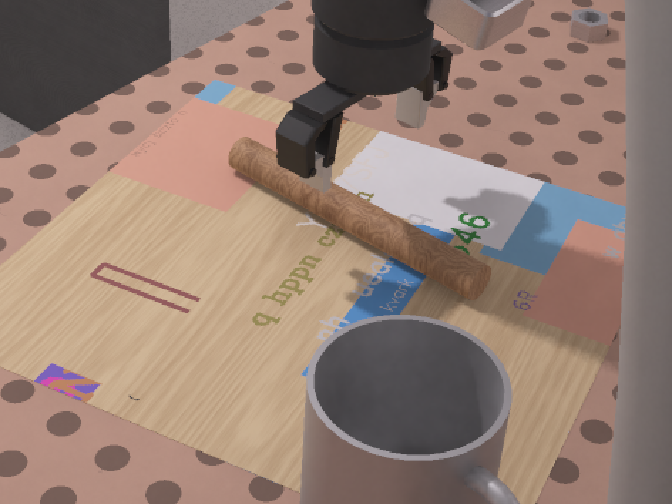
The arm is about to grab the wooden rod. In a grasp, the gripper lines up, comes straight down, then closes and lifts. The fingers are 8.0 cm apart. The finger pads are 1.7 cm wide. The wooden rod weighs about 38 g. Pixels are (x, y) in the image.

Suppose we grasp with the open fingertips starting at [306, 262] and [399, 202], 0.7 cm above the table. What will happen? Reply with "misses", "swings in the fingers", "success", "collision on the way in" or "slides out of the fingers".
success
